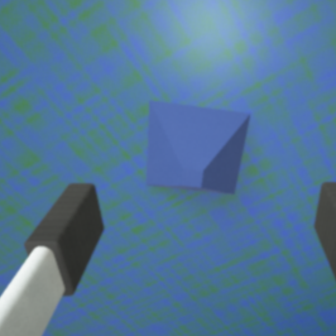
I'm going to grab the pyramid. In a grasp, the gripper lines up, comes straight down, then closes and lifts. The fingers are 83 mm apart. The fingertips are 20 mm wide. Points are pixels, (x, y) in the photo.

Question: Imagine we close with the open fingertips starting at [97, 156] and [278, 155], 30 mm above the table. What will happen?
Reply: The fingers miss it, and close on air.
